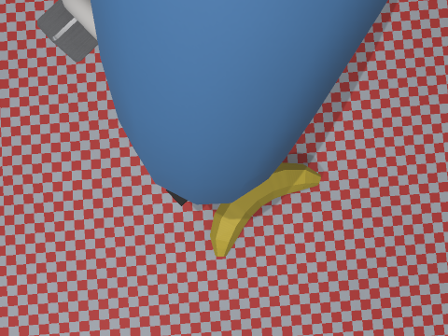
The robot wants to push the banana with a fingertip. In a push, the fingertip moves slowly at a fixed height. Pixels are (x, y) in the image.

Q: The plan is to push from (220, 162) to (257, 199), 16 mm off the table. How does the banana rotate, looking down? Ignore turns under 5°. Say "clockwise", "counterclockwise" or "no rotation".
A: no rotation
